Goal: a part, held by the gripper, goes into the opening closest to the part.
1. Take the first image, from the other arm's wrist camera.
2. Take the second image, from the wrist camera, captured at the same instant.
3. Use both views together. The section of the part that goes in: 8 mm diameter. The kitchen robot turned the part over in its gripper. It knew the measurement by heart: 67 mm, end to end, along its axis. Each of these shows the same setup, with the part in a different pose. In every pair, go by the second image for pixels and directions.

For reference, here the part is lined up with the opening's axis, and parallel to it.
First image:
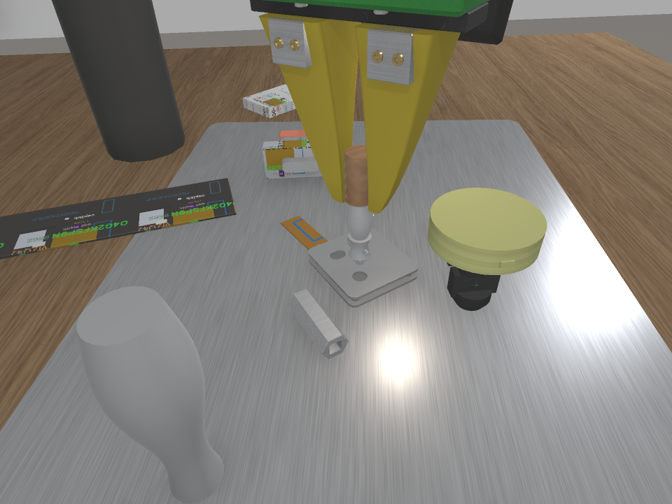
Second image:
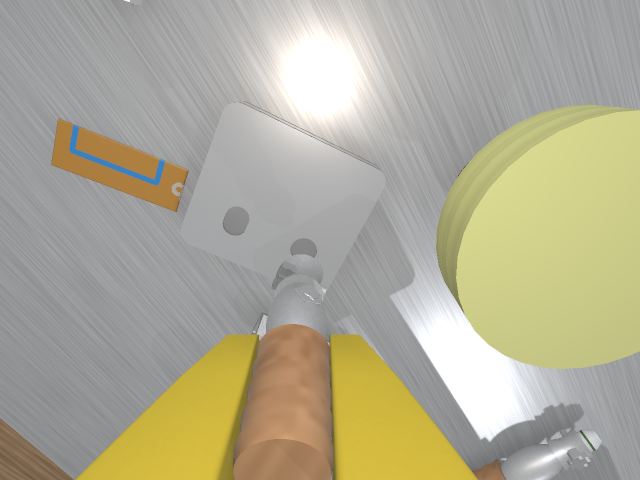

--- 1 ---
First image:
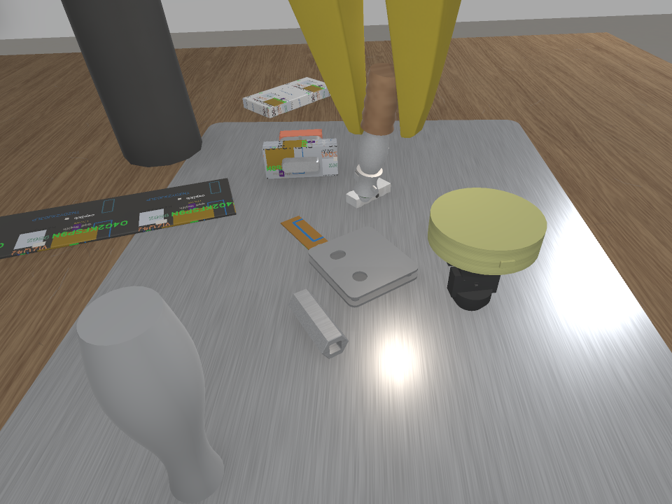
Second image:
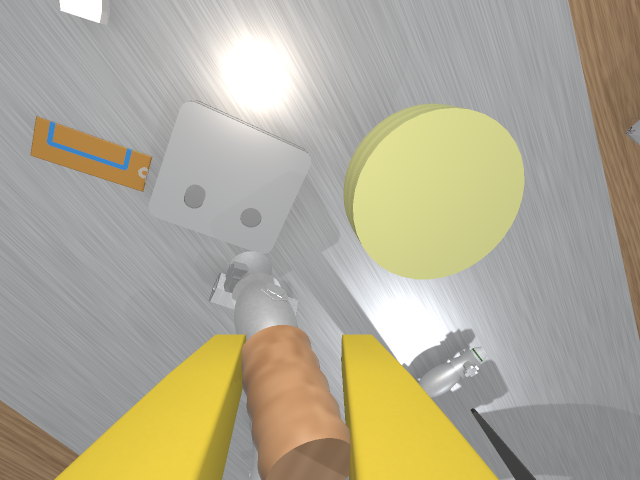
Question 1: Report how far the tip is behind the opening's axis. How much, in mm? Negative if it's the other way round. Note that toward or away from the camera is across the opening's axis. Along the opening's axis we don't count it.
-4.8
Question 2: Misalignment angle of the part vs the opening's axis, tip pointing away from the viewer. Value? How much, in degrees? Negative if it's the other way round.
-0.5
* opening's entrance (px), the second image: (250, 217)
